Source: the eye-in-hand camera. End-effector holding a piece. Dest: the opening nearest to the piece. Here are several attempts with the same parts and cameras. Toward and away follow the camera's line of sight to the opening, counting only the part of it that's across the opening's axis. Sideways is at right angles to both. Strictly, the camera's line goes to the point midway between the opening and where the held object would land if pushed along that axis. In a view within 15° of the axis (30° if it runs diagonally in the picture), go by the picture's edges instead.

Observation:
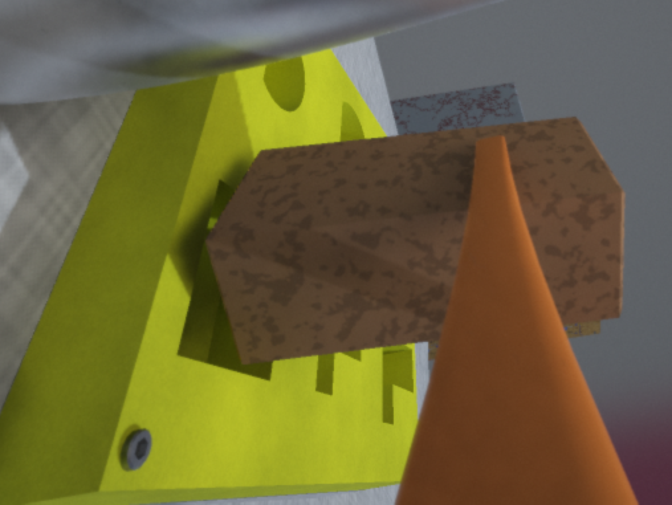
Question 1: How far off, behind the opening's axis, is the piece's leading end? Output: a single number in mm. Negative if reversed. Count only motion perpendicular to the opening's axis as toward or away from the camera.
-8

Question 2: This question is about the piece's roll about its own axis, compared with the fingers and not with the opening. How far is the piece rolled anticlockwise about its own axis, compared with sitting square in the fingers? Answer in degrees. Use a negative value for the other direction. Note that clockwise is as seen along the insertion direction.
0.3

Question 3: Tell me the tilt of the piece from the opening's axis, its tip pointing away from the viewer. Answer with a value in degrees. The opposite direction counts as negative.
-9.0

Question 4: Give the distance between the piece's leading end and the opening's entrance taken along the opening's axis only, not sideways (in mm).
6 mm

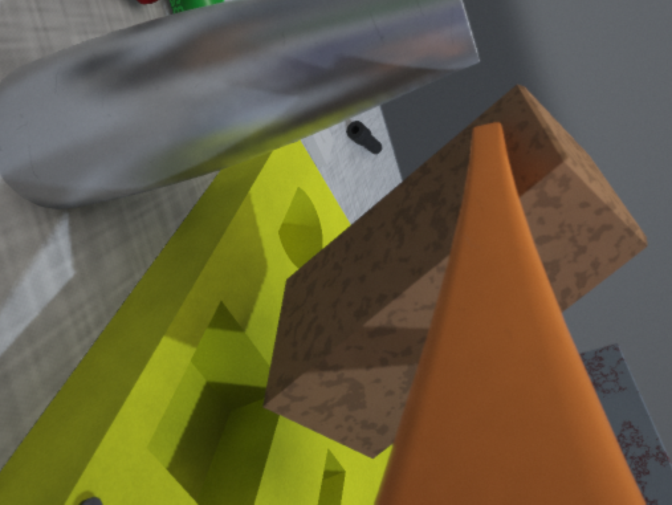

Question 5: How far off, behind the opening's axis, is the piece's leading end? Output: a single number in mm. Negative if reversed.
4

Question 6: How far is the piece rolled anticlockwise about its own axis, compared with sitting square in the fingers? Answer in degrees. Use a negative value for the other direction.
6.1

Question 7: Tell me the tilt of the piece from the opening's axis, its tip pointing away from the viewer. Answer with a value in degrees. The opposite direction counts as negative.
11.4

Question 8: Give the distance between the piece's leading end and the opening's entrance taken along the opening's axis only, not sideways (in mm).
27 mm

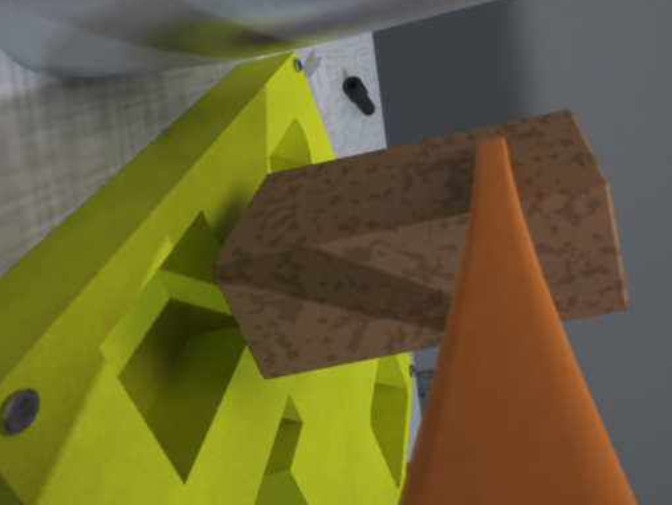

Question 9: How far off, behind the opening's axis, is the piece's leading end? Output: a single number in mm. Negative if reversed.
13

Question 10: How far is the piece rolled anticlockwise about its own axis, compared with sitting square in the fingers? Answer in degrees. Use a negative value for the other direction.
0.0

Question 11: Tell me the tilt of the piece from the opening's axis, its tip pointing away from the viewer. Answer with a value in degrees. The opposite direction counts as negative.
-0.6

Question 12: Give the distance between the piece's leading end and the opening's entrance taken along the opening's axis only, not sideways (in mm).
11 mm

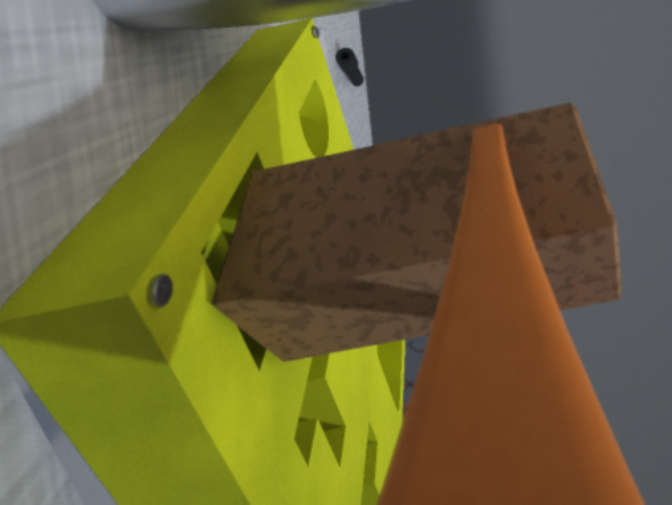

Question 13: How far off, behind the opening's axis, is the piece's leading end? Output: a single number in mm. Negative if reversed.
-1

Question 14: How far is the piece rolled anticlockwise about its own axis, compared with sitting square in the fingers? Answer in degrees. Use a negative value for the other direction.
19.9

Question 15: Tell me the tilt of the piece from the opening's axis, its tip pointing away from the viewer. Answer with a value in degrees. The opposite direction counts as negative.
4.8

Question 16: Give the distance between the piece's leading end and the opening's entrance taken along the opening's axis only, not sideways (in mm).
2 mm

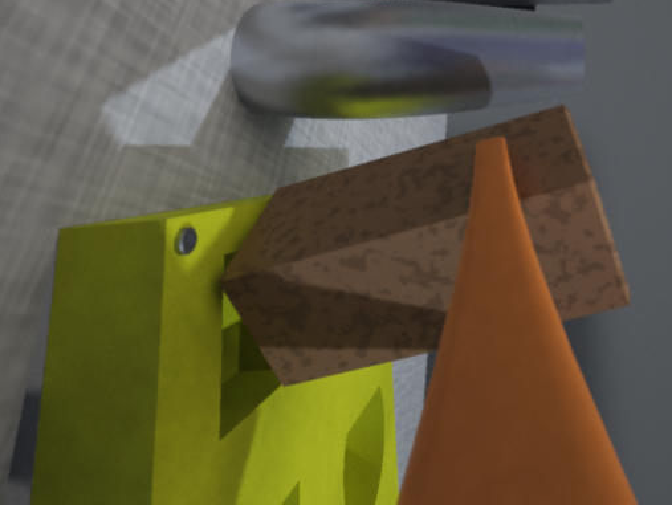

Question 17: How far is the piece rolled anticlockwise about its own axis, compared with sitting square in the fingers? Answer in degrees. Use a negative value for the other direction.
-0.2

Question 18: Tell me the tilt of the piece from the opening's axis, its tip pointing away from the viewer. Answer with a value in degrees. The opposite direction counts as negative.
5.6

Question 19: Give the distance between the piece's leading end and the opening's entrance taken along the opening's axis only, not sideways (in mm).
4 mm

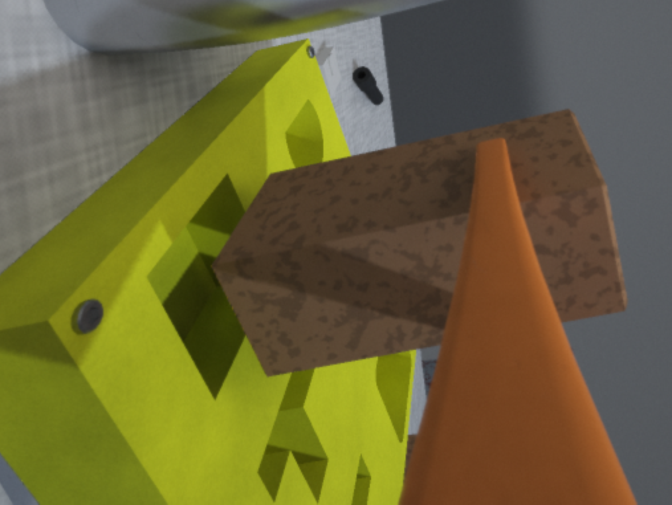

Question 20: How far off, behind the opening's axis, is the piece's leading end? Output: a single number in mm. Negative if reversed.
0

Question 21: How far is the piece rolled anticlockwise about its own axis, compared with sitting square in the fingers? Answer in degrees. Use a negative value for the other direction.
0.0

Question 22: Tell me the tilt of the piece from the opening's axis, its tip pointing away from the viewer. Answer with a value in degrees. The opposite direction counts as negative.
0.0

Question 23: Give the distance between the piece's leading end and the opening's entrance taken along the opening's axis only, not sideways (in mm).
13 mm
